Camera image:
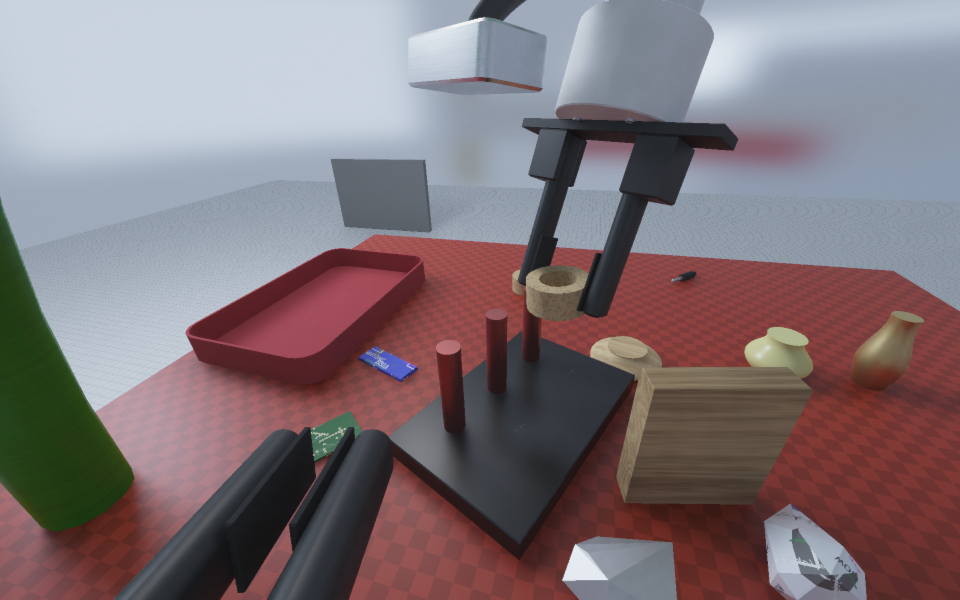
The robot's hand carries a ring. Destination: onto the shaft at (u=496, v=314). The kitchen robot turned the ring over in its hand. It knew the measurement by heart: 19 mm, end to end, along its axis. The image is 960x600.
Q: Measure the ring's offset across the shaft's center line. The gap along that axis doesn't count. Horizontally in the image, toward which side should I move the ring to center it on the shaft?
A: The left.
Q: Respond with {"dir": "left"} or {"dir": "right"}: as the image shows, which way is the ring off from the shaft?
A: {"dir": "right"}
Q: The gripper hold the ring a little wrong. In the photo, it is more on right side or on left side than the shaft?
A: Right side
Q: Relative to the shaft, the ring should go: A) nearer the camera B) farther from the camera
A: B
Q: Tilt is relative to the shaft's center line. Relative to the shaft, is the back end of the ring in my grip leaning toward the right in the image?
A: No
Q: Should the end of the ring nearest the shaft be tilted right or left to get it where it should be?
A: left
